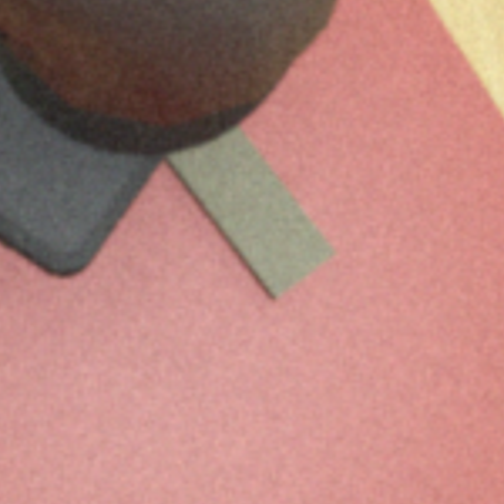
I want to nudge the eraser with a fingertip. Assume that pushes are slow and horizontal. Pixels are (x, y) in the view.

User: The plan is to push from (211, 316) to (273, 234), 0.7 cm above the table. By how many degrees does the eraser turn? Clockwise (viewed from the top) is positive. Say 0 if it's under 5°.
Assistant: -31
